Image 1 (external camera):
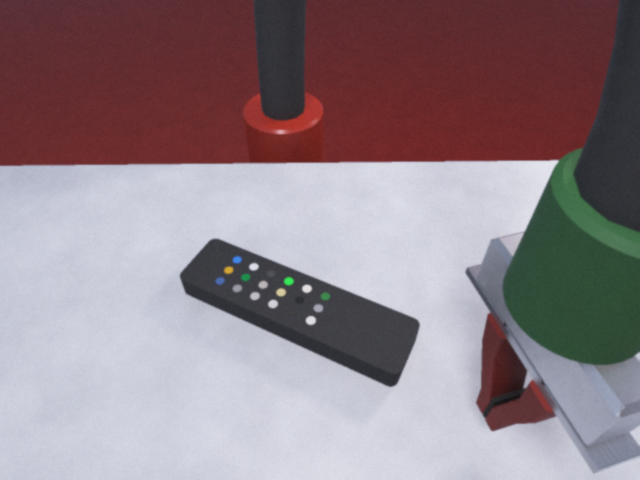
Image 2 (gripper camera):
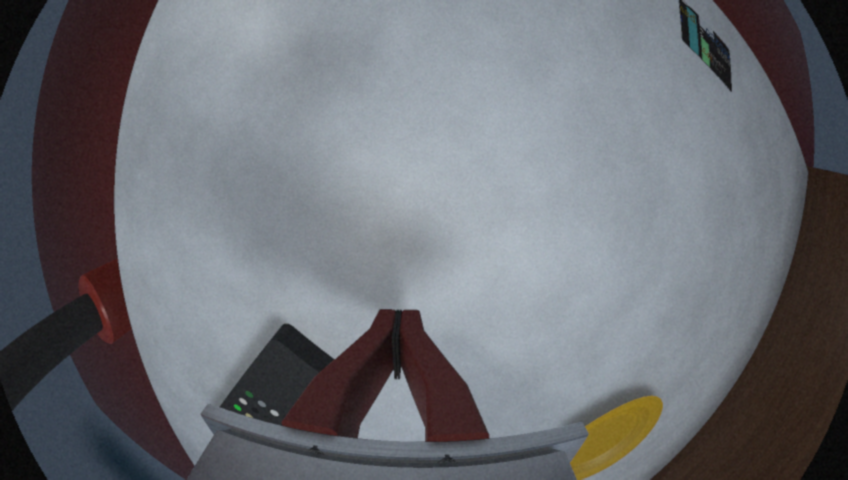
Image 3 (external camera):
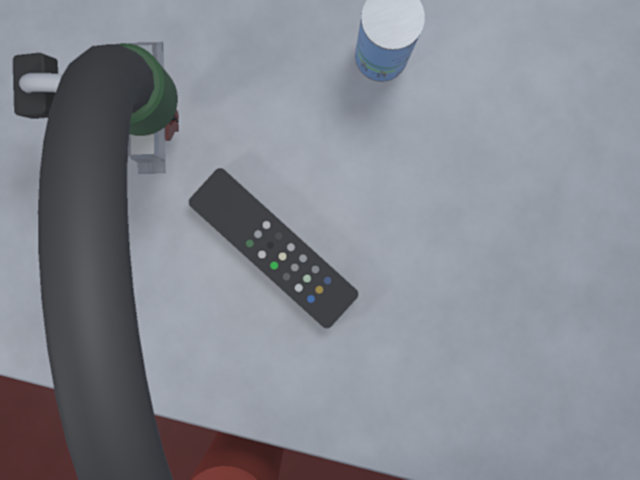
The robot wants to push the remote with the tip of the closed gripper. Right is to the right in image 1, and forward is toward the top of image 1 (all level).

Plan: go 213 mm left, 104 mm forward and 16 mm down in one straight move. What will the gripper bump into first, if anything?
The remote
